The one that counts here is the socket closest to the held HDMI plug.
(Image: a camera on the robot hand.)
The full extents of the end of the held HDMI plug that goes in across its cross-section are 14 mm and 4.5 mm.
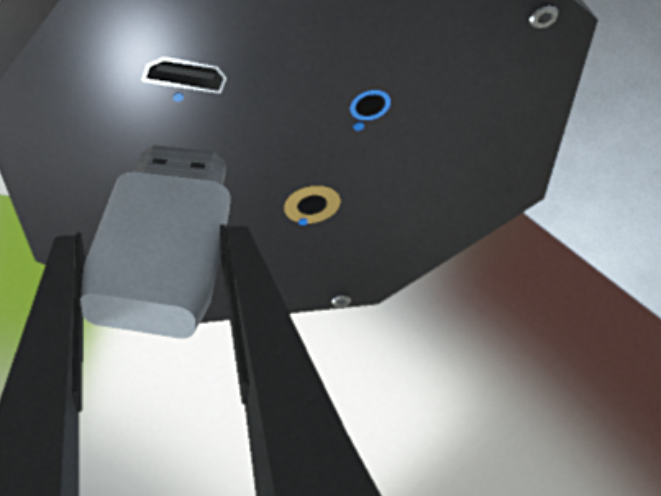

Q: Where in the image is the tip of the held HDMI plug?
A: (183, 158)

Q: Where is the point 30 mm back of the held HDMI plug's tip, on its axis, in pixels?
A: (143, 292)

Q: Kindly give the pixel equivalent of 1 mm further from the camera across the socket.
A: 4.2

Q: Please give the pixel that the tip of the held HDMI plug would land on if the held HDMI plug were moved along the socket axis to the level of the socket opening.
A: (173, 67)

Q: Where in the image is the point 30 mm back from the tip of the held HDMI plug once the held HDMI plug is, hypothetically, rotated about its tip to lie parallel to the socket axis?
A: (200, 310)

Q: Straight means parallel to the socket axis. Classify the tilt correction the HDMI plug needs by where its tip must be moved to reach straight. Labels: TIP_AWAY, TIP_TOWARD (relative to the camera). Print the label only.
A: TIP_TOWARD

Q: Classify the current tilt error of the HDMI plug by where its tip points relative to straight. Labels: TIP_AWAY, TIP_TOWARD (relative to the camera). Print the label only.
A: TIP_AWAY

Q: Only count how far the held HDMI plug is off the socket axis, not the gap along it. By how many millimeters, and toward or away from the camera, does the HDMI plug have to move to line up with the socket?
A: 2.2 mm away from the camera.

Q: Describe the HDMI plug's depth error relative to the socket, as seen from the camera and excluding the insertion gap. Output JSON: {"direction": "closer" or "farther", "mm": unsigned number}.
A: {"direction": "closer", "mm": 2.2}

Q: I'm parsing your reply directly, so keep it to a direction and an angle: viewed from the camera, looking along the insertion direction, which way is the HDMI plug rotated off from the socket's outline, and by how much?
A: counterclockwise 16.6°

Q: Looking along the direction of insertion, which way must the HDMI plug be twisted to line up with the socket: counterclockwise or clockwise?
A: clockwise

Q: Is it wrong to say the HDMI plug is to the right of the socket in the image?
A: Yes

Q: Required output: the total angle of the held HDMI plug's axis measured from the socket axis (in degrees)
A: 15.9°
